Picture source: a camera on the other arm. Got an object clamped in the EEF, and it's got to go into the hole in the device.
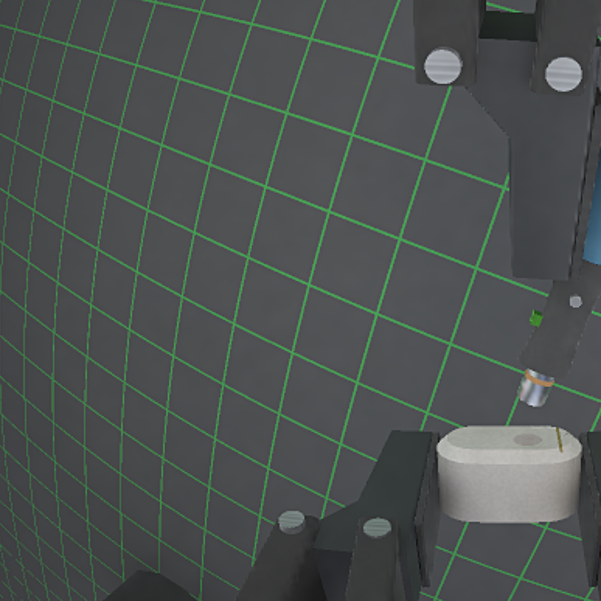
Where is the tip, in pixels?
[530, 398]

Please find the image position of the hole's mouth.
[527, 439]

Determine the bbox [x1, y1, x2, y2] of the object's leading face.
[516, 390, 544, 406]

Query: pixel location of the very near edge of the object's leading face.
[529, 405]

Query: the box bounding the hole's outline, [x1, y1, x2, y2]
[513, 433, 541, 445]

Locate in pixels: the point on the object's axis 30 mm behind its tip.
[590, 252]

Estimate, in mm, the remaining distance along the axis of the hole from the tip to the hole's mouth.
11.7 mm

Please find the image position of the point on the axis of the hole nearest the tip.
[528, 386]

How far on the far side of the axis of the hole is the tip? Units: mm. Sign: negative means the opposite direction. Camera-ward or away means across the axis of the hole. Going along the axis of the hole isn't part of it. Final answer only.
-6.2

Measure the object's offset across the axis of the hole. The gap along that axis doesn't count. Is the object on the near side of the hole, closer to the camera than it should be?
Yes

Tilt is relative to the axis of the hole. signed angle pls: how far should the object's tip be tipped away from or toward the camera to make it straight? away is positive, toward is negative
-7°
